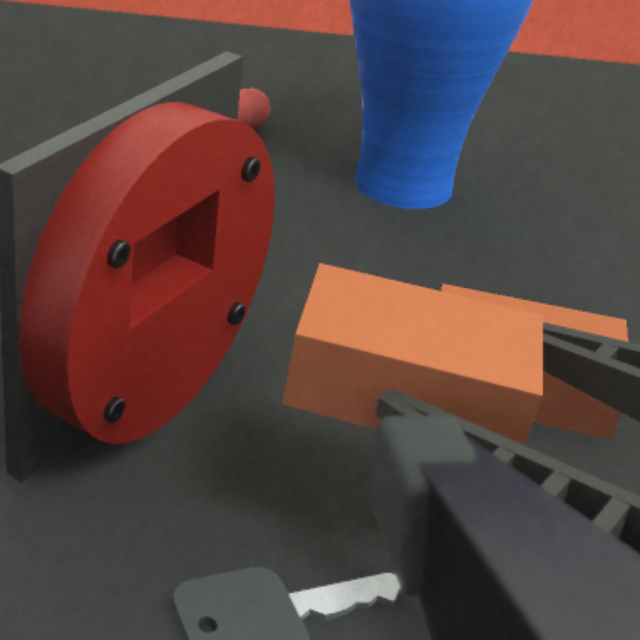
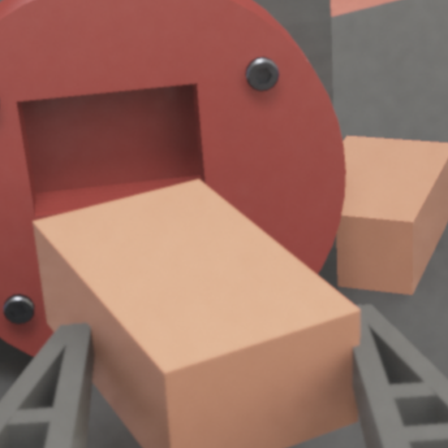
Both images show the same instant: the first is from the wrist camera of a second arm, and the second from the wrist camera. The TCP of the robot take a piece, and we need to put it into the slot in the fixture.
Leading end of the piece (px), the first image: (301, 331)
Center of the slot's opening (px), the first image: (175, 258)
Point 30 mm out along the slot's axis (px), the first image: (287, 306)
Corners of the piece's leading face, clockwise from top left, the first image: (319, 262), (306, 329), (281, 404), (295, 333)
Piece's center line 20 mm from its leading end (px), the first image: (393, 354)
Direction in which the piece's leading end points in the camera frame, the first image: [-0.95, -0.23, 0.23]
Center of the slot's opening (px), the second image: (114, 150)
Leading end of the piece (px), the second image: (123, 250)
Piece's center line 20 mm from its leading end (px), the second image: (175, 304)
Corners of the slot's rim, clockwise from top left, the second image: (16, 101), (197, 83), (206, 197), (34, 216)
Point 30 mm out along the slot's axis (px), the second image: (121, 215)
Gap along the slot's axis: 0.034 m
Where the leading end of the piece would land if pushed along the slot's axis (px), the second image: (114, 172)
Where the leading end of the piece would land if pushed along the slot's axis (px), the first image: (173, 274)
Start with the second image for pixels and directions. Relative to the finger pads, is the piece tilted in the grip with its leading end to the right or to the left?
Left
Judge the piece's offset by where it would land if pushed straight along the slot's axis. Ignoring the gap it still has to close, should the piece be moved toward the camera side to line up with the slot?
Yes
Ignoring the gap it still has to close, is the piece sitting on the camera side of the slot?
No
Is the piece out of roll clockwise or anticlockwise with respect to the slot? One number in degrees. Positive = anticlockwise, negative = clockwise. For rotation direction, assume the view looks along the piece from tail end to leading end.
-1
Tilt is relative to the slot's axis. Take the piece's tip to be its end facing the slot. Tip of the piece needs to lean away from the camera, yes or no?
Yes
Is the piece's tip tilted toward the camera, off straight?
Yes.
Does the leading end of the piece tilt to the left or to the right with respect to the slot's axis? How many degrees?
20 degrees left
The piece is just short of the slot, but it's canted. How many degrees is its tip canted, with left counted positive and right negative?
+20°
